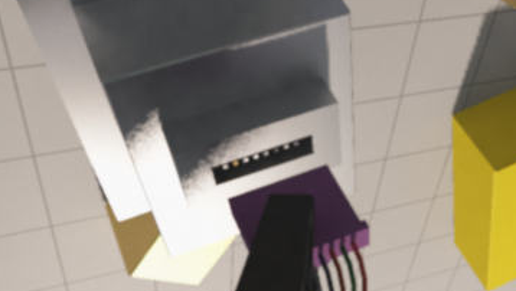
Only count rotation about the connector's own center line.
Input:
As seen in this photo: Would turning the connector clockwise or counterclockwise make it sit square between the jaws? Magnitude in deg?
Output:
0°
